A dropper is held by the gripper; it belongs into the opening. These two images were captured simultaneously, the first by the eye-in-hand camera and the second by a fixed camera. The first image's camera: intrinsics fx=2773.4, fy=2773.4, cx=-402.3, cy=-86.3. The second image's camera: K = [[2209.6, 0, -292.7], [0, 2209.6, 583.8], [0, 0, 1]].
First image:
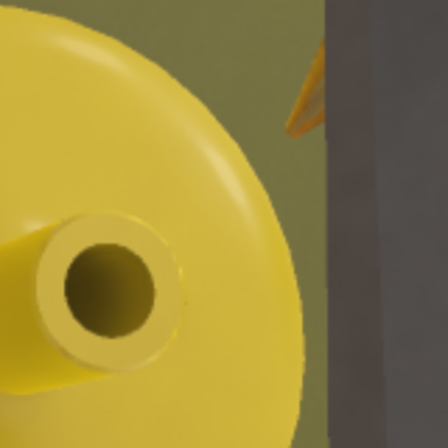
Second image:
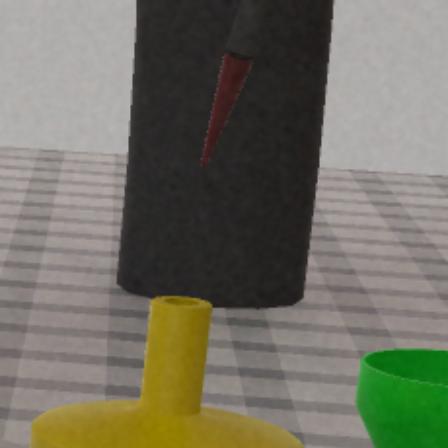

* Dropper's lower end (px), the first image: (293, 129)
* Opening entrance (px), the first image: (109, 290)
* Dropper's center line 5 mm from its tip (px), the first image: (312, 108)
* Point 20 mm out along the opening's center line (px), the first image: (214, 258)
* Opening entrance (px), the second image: (181, 301)
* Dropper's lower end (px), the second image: (203, 165)
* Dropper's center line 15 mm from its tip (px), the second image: (228, 88)
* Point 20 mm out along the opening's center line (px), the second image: (193, 201)
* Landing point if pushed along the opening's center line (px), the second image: (187, 309)
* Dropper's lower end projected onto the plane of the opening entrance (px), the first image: (139, 190)
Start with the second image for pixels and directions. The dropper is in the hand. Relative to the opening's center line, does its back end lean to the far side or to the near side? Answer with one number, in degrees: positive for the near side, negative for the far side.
1
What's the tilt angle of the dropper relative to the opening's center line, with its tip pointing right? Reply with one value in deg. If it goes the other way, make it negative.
-12
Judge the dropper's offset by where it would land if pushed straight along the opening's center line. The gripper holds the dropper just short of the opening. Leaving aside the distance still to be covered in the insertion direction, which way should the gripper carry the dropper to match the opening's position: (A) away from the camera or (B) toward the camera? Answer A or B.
A
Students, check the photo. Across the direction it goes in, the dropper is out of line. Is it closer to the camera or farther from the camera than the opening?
Closer
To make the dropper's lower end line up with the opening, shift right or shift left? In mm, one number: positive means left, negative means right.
1.2
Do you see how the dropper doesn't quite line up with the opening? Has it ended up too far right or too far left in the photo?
It's ended up too far right.
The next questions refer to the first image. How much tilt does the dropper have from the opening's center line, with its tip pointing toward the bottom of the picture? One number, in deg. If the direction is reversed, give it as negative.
9
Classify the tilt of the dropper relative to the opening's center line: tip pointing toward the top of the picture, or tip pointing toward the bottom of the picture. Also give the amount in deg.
9 degrees down
